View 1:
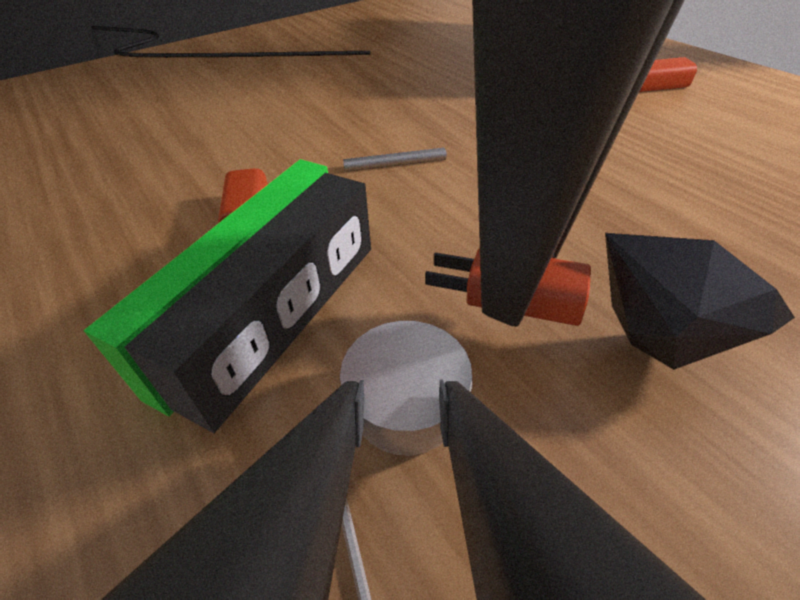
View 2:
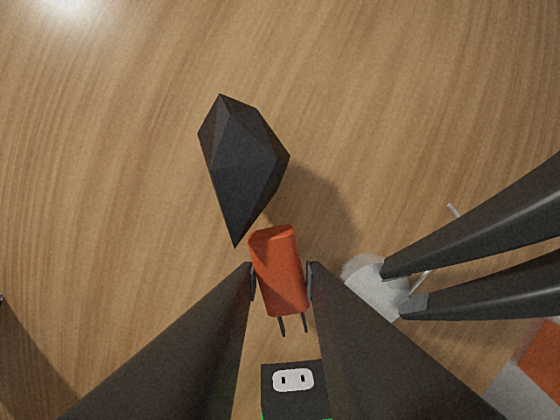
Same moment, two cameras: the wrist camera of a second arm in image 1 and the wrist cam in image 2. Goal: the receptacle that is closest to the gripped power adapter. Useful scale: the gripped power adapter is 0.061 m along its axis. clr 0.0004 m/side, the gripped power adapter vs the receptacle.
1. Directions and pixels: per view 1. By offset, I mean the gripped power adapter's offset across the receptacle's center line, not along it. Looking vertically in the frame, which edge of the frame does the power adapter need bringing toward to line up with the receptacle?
The bottom edge
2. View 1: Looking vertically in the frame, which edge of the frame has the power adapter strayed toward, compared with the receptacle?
The top edge
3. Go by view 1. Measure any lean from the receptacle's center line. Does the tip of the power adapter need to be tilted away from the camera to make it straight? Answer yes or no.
yes
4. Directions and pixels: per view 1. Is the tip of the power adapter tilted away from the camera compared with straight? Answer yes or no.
no
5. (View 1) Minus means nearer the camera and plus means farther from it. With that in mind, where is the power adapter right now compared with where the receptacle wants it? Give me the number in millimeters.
-6 mm
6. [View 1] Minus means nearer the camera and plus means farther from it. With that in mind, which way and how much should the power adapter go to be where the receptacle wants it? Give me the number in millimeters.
+6 mm
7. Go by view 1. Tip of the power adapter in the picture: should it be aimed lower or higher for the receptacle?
higher
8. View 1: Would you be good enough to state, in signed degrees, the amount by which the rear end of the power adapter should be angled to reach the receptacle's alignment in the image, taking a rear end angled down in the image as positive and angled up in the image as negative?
+8.1°
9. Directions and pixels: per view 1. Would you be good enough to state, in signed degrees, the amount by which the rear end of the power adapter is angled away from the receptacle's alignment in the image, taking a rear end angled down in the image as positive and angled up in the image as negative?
-8.1°
